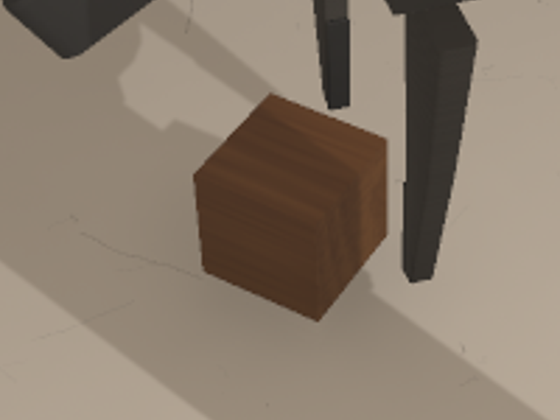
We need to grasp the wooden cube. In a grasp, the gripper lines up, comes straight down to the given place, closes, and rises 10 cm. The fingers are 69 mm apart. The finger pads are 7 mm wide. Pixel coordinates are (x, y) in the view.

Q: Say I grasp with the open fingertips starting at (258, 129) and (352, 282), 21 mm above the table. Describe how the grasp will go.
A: It's held firmly, and lifts cleanly.
